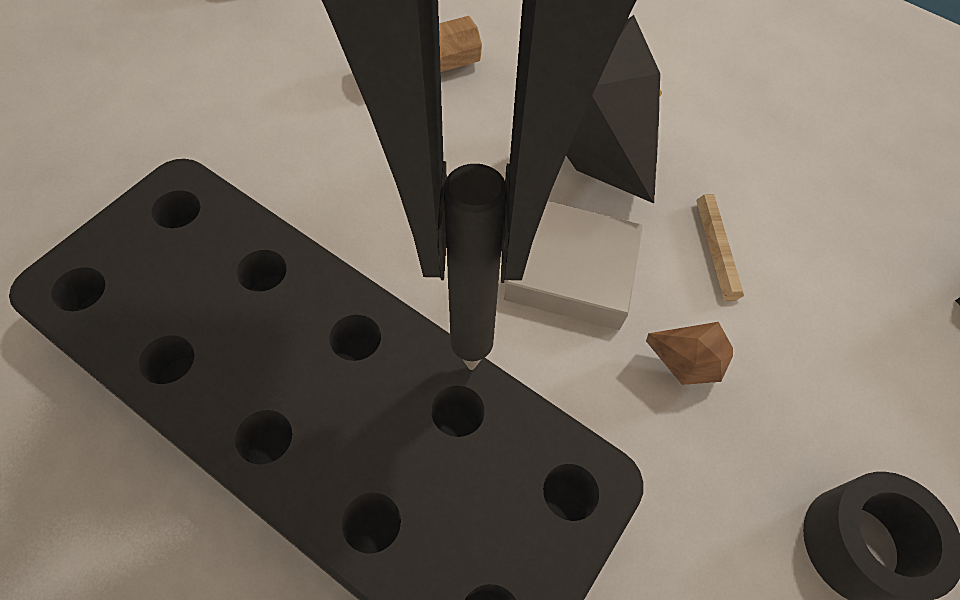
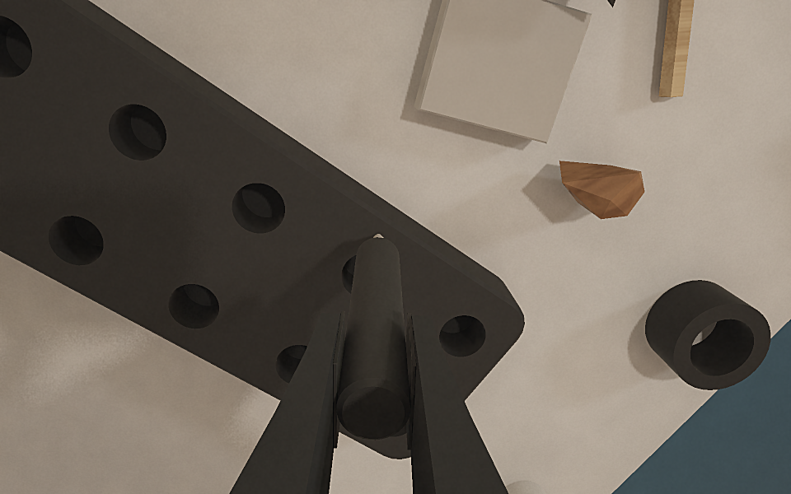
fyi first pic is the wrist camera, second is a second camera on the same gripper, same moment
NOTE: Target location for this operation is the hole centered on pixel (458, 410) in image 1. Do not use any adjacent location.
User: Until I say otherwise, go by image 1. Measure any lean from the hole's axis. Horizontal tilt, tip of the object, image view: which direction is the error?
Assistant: Right
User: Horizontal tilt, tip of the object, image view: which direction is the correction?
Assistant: Left
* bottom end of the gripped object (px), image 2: [378, 236]
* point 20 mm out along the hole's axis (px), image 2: [367, 303]
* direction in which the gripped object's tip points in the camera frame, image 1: [-0.01, 0.49, 0.87]
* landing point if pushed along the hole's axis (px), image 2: [378, 235]
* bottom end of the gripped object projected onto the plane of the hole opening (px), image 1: [471, 368]
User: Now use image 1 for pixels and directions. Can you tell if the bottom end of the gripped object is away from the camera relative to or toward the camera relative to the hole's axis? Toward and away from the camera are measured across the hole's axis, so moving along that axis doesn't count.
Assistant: away
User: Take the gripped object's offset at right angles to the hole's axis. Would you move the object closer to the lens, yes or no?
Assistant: Yes
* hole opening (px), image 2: [366, 276]
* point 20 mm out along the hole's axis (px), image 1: [461, 385]
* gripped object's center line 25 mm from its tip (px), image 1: [472, 330]
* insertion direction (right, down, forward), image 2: [-0.06, -0.34, 0.94]
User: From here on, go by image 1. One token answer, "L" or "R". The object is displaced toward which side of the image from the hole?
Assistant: R
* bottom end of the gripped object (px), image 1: [471, 366]
